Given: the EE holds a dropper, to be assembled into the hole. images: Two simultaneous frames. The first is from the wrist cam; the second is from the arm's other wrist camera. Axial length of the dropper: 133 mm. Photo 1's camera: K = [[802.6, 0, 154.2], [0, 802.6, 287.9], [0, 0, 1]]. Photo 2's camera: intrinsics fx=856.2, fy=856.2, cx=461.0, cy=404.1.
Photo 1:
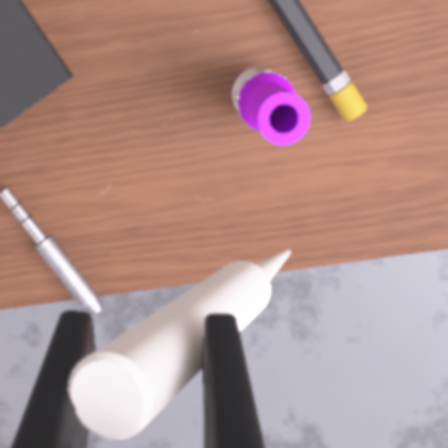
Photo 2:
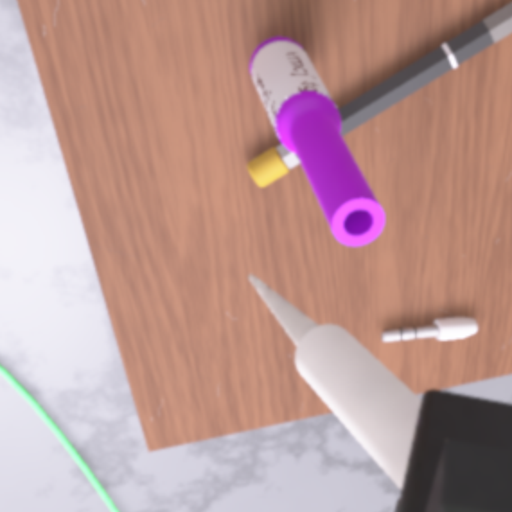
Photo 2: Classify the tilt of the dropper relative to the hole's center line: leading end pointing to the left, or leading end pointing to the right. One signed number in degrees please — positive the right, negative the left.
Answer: -12
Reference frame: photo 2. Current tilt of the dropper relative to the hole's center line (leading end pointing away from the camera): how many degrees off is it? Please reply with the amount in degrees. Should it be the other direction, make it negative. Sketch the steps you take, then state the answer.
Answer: Leading end at (251, 277)
50 mm back along its center line: (318, 346)
If it were straight, that would be at (294, 407)
The difference has a component of 39.6 px nearer to the camera
At about 3.3 px/mm, that's 39.6 / 3.3 = 12.0 mm
Its tail end leans asin(12.0 / 50) = 14° that way, so its leading end points further from the camera
Answer: +14
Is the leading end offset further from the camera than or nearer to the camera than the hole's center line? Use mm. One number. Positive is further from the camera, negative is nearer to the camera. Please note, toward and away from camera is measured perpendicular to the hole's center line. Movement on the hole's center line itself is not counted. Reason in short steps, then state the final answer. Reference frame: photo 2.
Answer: Leading end at (251, 277), hole at (358, 222)
Gap along the axis ≈ 24.9 mm
Pushed straight in, it lands at (233, 225)
Its miss has a component of 43.4 px nearer to the camera
Scale that way ≈ 2.96 px/mm
Offset = 43.4 / 2.96 = 14.7 mm
Answer: -14.7
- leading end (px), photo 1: (287, 251)
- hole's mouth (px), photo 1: (283, 118)
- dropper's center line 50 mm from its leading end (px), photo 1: (246, 285)
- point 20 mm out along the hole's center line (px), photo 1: (291, 126)
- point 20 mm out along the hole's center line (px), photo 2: (378, 261)
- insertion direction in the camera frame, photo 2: [-0.35, -0.68, 0.64]
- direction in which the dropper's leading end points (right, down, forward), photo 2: [-0.48, -0.41, 0.77]
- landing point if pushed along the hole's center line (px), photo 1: (279, 231)
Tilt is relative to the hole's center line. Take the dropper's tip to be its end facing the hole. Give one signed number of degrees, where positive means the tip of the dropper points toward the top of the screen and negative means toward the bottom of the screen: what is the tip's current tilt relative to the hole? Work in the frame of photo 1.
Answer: -5
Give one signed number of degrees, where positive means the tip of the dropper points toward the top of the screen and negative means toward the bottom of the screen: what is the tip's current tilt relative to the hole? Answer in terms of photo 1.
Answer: -5
